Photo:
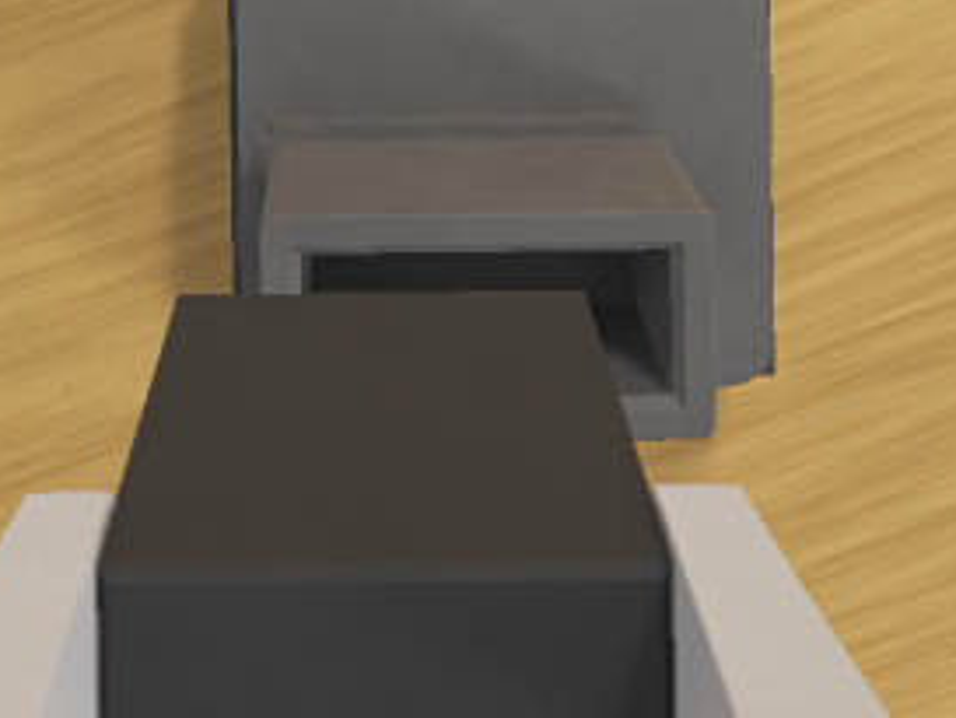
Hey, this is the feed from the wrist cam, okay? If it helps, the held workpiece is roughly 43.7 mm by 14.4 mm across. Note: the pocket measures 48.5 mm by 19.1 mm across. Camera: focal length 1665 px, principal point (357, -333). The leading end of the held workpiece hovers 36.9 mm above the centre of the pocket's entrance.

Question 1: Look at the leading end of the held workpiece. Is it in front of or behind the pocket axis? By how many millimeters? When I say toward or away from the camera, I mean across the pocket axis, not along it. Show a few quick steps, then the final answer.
Leading end at (381, 355), pocket at (487, 328)
Gap along the axis ≈ 36.9 mm
Pushed straight in, it lands at (379, 236)
Its miss has a component of 102.7 px toward the viewer
Scale that way ≈ 7.64 px/mm
Offset = 102.7 / 7.64 = 13.4 mm
=> In front, 13.4 mm

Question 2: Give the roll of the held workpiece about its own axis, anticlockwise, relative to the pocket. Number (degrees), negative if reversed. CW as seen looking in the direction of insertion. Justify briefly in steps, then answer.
Across its leading end, its midline runs from (188, 358) to (574, 353)
Matched to the pocket, that would run from (188, 358) to (574, 353)
So it's rolled about 0°
=> 0

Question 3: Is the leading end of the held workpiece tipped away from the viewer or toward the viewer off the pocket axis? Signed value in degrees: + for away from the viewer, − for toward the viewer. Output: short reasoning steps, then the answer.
Leading end at (381, 355)
50 mm back along its center line: (384, 623)
If it were straight, that would be at (385, 625)
The difference has a component of 2.3 px toward the viewer
At about 12.72 px/mm, that's 2.3 / 12.72 = 0.2 mm
Its rear end leans asin(0.2 / 50) = 0° that way
=> 0
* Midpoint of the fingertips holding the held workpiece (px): (384, 586)
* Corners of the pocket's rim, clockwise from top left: (300, 258), (672, 253), (674, 399), (303, 404)
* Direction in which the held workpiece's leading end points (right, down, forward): [0.01, -0.01, 1.00]
